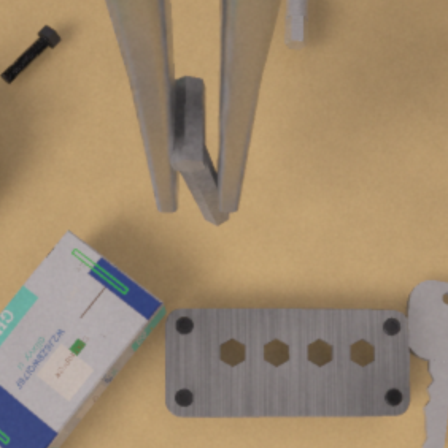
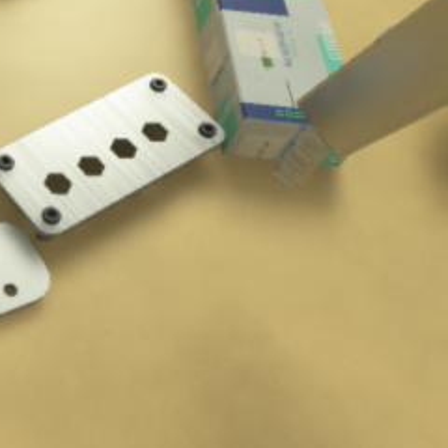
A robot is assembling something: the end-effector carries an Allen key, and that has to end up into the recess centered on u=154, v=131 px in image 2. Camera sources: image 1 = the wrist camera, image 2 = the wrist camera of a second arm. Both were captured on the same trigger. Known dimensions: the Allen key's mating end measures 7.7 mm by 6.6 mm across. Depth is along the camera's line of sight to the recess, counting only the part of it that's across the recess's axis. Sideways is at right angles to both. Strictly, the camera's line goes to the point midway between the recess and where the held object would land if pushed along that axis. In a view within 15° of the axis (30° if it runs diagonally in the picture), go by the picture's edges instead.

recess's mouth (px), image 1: (232, 352)
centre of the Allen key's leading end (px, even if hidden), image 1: (217, 213)
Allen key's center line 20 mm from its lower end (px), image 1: (206, 189)
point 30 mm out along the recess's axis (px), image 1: (237, 337)
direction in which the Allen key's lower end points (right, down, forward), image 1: [0.15, 0.08, 0.99]
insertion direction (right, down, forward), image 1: [0.00, 0.09, 1.00]
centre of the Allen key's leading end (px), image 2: (285, 178)
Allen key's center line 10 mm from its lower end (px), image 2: (307, 153)
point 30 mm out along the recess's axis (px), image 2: (190, 64)
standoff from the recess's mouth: 17.4 mm
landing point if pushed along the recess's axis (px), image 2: (257, 213)
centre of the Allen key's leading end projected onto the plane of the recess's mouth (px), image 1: (216, 231)
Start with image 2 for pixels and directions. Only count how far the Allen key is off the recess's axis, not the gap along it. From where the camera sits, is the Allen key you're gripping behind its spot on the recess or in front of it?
In front
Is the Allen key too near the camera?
Yes
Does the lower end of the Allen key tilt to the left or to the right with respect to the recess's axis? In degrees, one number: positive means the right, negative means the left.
-2
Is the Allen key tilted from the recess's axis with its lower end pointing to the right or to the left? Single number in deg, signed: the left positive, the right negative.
+2
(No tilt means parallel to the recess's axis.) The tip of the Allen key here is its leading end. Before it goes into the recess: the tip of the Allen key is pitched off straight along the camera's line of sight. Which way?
Toward the lens
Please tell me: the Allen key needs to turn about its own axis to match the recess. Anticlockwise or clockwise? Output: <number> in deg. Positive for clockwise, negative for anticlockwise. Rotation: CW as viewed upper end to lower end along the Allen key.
0
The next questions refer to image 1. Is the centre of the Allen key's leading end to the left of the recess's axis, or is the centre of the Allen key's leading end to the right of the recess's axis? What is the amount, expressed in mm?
left, 4.5 mm
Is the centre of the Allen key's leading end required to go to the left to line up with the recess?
no
